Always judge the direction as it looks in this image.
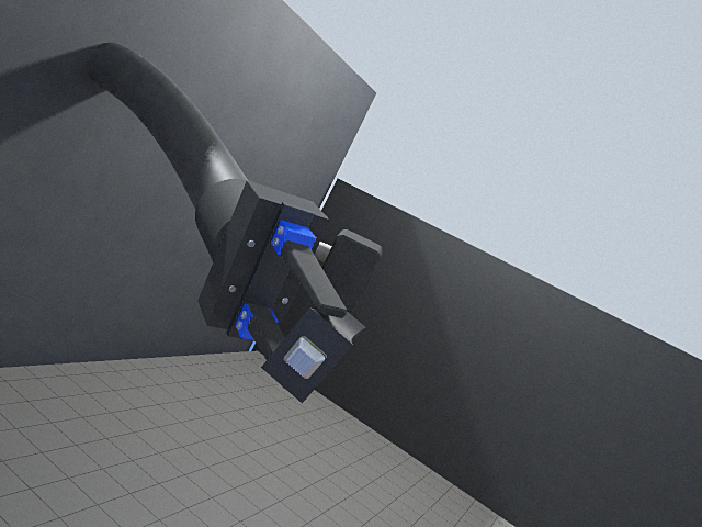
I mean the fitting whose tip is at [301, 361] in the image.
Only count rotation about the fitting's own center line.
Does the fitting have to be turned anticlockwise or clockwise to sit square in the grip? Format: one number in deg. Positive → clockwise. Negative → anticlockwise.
-13
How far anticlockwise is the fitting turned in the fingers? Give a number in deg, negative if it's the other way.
-13
